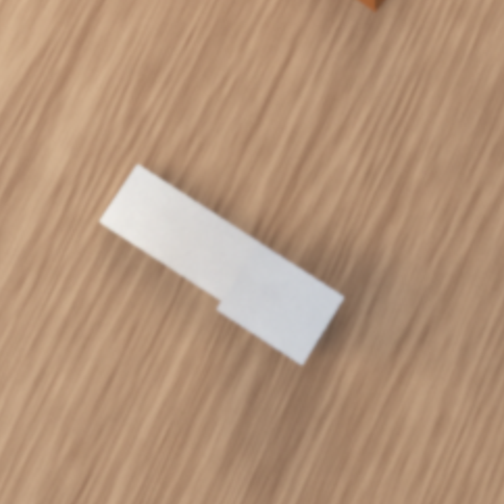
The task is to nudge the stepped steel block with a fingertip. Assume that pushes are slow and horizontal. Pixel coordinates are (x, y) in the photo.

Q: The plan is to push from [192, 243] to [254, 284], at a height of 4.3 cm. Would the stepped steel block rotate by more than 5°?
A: No.
